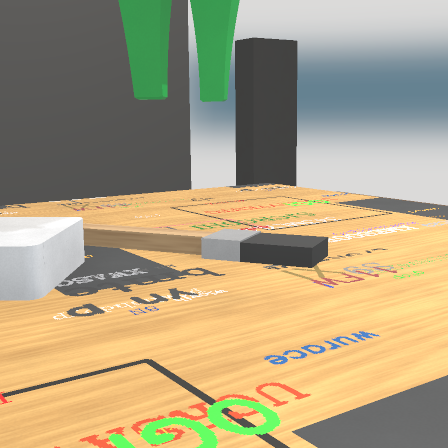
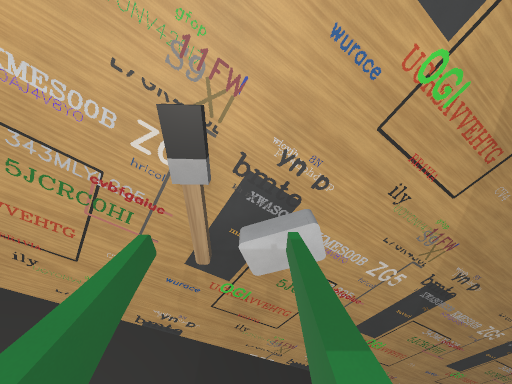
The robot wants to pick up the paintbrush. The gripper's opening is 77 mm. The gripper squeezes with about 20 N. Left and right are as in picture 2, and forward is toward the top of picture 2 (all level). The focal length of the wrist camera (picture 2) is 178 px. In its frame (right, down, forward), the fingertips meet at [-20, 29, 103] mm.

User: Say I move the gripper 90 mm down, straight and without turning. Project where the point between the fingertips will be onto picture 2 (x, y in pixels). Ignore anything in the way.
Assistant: [234, 179]

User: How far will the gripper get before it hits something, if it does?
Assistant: About 84 mm
